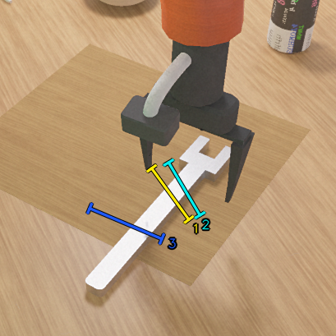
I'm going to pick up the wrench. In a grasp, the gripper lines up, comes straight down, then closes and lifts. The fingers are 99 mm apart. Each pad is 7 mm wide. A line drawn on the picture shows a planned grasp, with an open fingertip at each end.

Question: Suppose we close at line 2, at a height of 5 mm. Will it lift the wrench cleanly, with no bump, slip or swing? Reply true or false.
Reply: false
